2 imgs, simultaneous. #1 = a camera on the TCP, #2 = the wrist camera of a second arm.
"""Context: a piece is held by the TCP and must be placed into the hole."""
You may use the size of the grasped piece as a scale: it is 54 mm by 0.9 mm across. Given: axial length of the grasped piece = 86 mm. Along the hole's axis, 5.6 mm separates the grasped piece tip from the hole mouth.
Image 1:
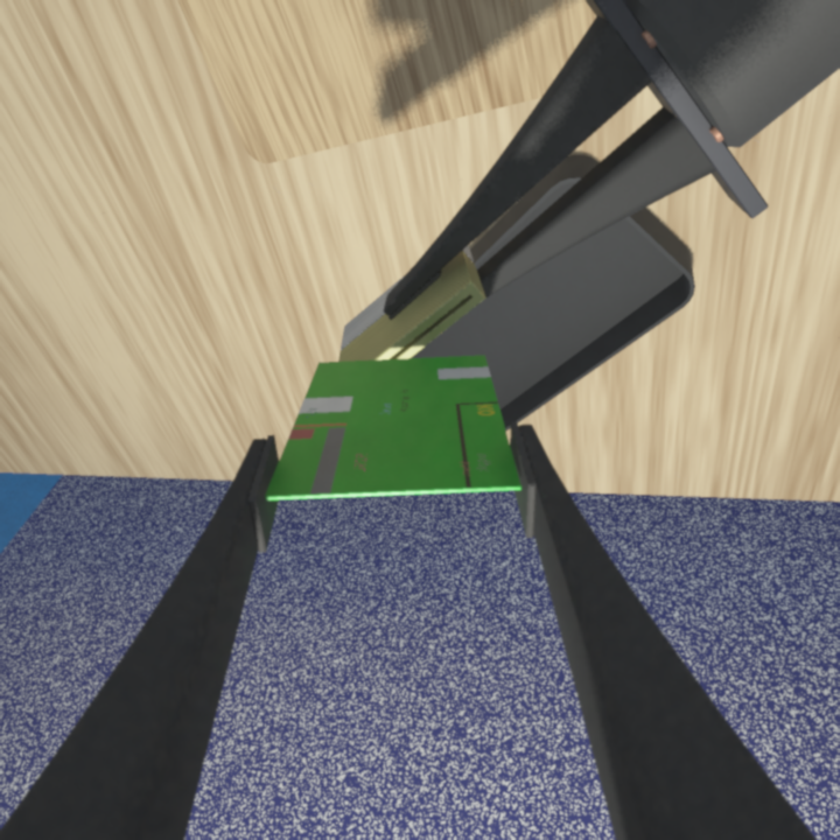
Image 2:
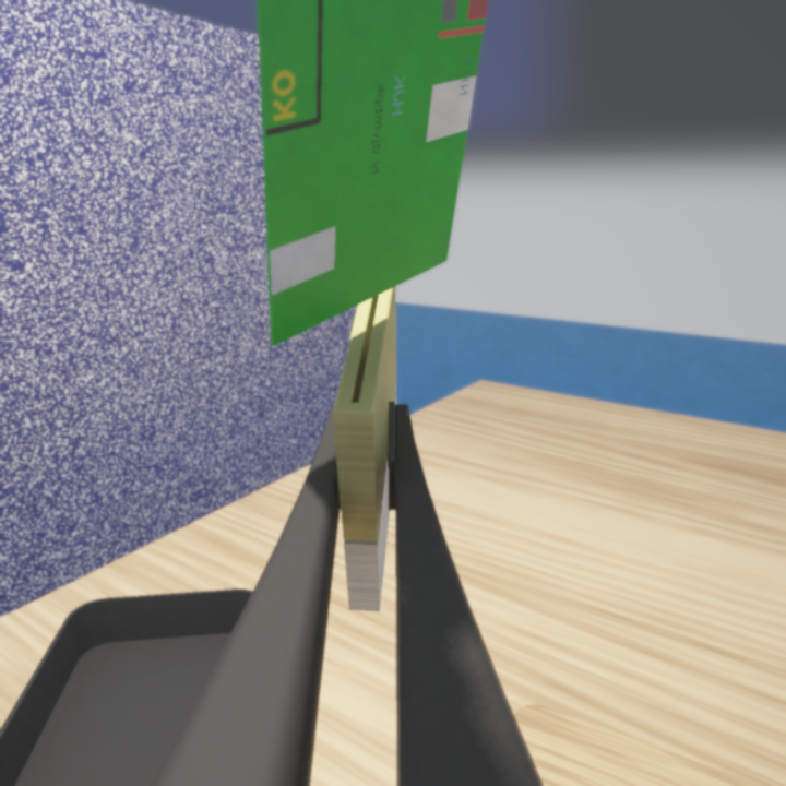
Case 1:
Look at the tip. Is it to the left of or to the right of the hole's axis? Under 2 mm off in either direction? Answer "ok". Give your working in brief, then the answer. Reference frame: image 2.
Tip at (369, 298), hole at (369, 326)
Gap along the axis ≈ 5.6 mm
Pushed straight in, it lands at (369, 321)
Its miss has a component of 0.4 px to the right
Scale that way ≈ 4.52 px/mm
Offset = 0.4 / 4.52 = 0.1 mm
So: ok

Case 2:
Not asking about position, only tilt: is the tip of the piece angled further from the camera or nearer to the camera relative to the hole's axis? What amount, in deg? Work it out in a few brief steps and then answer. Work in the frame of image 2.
If it were straight, the piece would be seen about 62° from end-on
It's seen about 59° from end-on
Its rear end leans 62 - 59 = 3° nearer to the camera, so its tip points further from the camera
So: 3 degrees further

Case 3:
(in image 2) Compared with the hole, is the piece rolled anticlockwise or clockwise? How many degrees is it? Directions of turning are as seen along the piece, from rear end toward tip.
38 degrees clockwise

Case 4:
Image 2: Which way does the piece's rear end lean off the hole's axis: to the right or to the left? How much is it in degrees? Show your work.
Tip at (369, 298)
50 mm back along its center line: (388, 43)
If it were straight, that would be at (360, 39)
The difference has a component of 27.7 px to the right
At about 5.89 px/mm, that's 27.7 / 5.89 = 4.7 mm
Its rear end leans asin(4.7 / 50) = 5° that way, so its tip points to the left
So: 5 degrees right

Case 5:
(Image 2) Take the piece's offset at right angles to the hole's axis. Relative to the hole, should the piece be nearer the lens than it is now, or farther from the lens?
Nearer

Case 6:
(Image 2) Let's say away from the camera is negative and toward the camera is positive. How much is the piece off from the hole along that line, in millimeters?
-2.5 mm

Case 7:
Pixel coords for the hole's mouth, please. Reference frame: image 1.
(406, 347)

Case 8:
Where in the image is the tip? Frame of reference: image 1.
(401, 359)

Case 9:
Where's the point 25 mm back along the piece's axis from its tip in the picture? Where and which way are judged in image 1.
(399, 387)

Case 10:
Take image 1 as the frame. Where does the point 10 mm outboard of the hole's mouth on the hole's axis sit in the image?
(407, 360)

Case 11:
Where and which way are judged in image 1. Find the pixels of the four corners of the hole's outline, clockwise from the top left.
(347, 393), (467, 296), (470, 299), (350, 395)

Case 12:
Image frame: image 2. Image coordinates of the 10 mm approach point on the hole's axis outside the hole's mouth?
(368, 285)

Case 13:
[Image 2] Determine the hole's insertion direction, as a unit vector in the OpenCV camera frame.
[0.01, 0.80, 0.60]

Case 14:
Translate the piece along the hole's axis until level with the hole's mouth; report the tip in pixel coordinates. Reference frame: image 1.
(401, 352)

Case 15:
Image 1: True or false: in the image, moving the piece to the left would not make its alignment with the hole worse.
False

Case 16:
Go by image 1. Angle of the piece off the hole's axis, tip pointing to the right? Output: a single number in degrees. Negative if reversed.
2

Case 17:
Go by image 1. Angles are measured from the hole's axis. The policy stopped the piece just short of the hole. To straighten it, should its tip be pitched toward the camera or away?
Its tip should be pitched toward the camera.

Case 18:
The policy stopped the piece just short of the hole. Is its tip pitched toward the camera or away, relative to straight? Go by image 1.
Its tip is pitched away from the camera.
